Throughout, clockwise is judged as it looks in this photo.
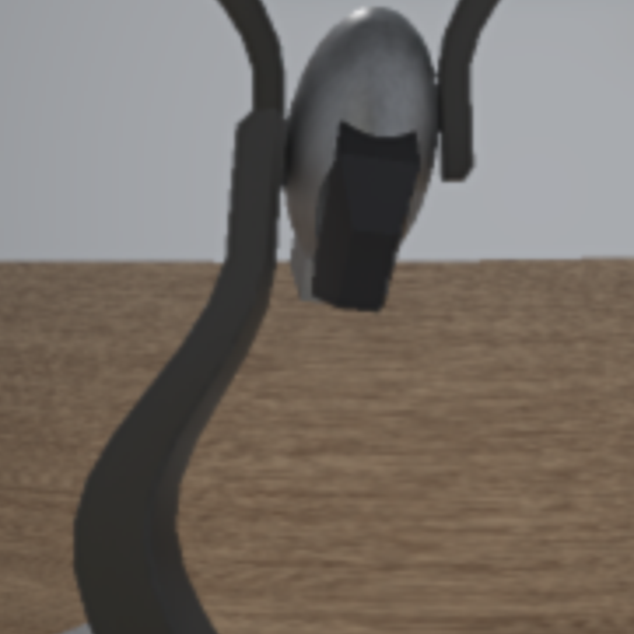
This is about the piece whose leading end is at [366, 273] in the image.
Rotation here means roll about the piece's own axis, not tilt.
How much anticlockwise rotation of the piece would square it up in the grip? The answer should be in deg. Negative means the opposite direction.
12
